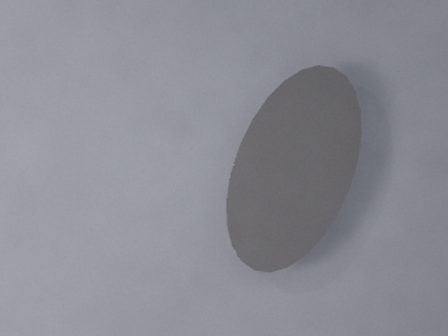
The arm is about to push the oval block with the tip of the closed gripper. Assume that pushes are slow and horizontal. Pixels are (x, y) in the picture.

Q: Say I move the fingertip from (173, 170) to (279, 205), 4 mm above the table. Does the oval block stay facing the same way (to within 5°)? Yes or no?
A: No
